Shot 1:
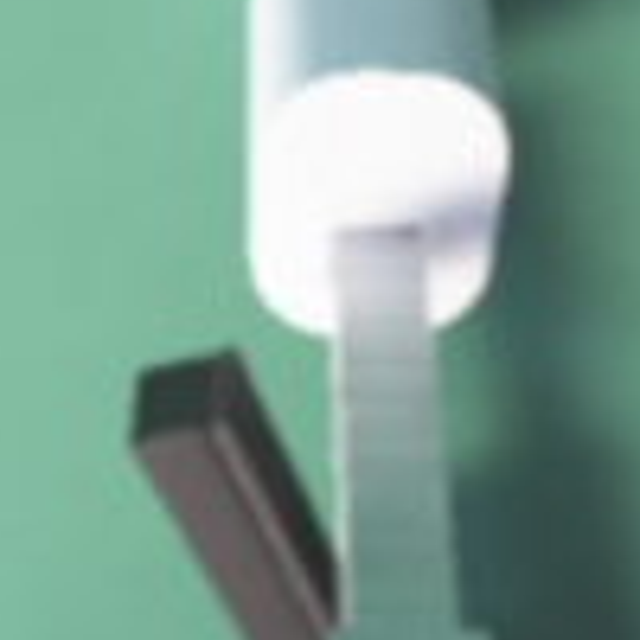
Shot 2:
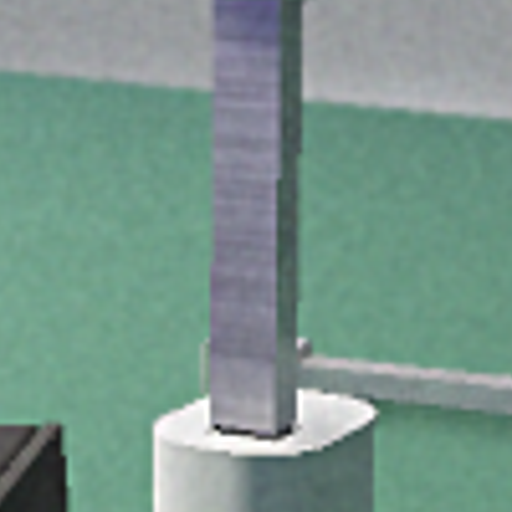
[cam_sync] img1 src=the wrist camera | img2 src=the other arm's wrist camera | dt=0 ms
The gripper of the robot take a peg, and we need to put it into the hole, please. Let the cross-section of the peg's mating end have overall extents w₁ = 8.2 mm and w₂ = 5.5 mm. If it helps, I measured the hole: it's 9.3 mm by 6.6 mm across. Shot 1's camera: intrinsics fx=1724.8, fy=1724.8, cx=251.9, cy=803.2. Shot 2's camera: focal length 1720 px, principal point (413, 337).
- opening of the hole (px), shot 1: (379, 257)
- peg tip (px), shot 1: (376, 254)
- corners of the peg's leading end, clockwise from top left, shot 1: (333, 228), (424, 230), (418, 279), (330, 277)
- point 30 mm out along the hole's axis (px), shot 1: (394, 496)
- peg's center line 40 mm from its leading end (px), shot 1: (397, 585)
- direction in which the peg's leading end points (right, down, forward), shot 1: [0.00, -0.83, 0.56]
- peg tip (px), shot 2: (253, 426)
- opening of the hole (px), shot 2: (253, 429)
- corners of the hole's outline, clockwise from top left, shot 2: (203, 431), (231, 417), (303, 428), (276, 442)
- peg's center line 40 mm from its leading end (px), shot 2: (257, 75)
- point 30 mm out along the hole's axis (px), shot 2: (255, 168)
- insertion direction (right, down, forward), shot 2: [-0.03, 0.97, 0.23]
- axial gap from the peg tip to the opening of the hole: 0.2 mm
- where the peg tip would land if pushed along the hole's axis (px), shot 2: (253, 428)
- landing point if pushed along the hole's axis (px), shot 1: (376, 253)
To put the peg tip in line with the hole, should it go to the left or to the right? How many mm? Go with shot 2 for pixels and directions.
0.0 mm
